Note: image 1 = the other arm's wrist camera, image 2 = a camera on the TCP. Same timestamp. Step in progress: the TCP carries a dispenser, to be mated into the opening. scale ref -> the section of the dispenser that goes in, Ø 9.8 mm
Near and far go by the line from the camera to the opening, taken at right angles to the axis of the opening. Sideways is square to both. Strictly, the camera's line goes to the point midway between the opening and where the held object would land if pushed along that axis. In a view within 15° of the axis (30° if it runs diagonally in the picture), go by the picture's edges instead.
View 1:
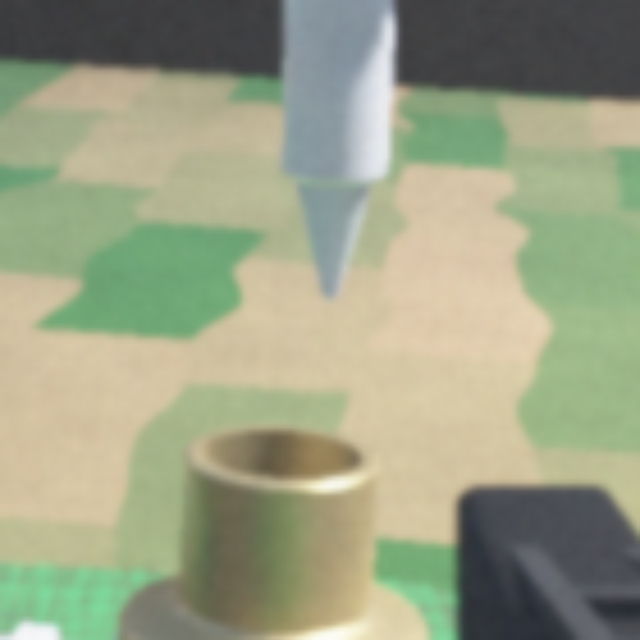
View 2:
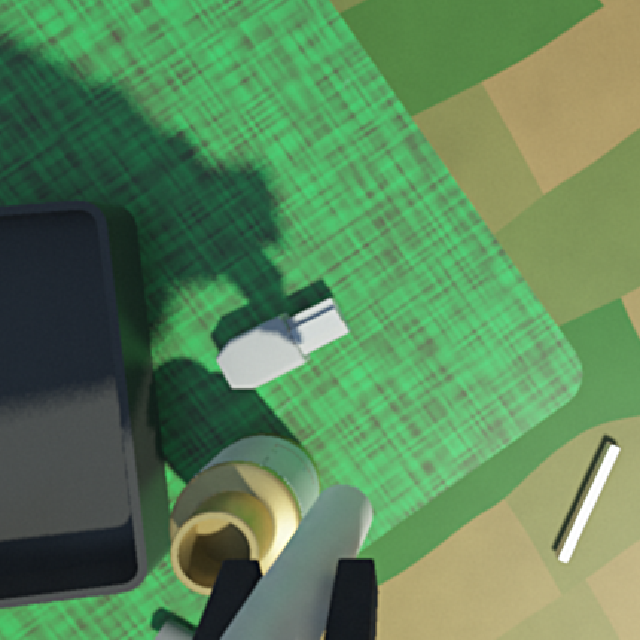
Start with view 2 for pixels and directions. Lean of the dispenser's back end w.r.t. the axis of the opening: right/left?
left
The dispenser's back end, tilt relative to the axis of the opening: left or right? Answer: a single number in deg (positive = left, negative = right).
+3
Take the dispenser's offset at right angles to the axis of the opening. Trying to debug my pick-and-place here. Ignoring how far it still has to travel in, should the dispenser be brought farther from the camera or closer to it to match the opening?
Farther
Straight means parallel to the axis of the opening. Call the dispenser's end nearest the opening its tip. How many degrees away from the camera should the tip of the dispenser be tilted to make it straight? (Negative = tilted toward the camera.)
2°
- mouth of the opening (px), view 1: [282, 453]
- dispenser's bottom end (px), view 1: [329, 296]
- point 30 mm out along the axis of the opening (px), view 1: [298, 180]
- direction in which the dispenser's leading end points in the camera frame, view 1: [-0.03, 0.97, 0.26]
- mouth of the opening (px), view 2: [214, 554]
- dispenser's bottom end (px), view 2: [355, 490]
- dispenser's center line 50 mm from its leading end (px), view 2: [306, 579]
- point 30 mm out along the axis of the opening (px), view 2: [172, 609]
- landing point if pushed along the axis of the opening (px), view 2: [359, 480]
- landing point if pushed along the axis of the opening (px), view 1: [325, 360]
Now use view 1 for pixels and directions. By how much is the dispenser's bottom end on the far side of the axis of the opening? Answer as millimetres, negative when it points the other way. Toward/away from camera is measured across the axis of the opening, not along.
+39
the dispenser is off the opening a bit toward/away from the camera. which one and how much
away, 39 mm
